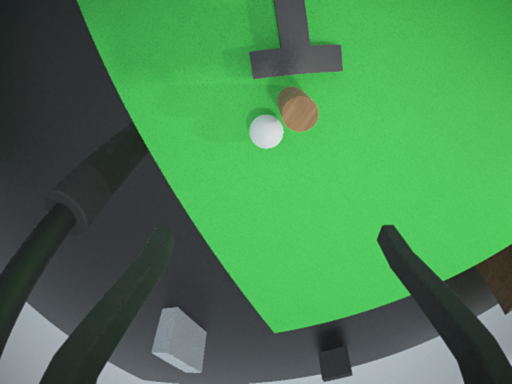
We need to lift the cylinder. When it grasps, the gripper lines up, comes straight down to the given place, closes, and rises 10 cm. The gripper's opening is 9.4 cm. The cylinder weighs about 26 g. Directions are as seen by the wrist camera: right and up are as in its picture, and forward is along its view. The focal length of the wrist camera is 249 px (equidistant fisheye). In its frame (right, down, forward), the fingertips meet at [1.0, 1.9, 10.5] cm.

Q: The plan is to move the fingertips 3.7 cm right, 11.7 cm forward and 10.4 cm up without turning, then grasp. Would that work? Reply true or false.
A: true
